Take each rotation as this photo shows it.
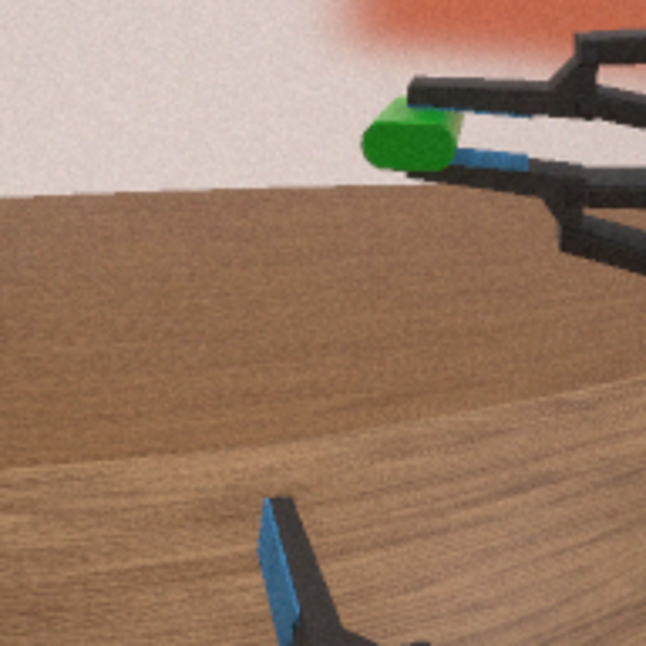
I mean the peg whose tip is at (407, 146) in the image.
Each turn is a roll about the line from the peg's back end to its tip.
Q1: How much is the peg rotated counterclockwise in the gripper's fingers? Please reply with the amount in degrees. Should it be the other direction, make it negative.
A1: 3
